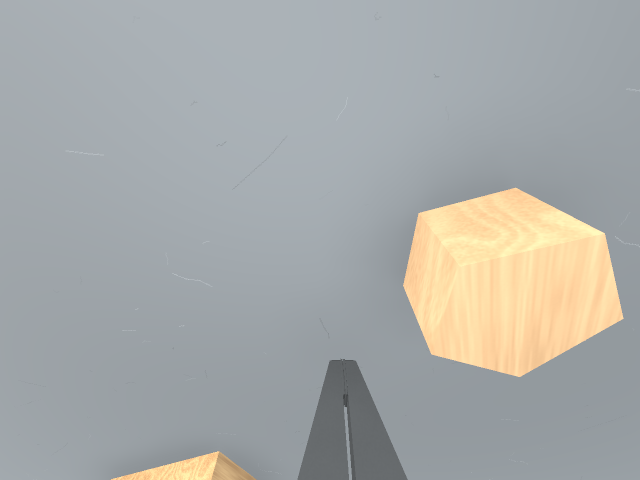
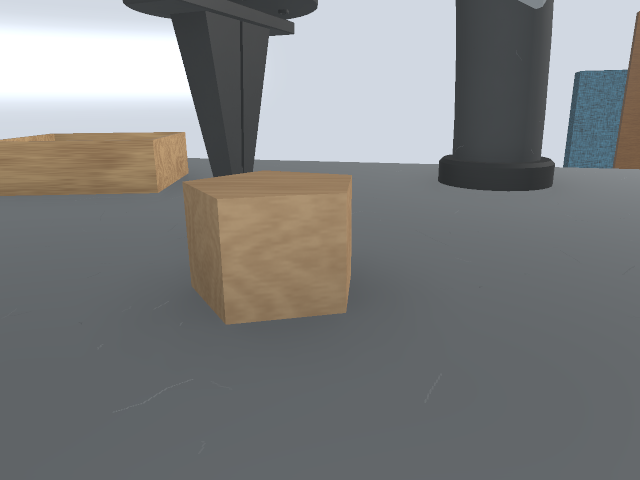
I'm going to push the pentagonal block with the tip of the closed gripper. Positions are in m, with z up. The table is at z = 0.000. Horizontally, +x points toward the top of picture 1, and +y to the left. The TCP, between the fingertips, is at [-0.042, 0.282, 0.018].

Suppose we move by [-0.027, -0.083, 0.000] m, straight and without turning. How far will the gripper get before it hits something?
All the way

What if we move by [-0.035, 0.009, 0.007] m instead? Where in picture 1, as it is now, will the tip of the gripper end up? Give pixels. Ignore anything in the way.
[323, 420]

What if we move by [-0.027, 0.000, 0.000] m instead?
[339, 399]
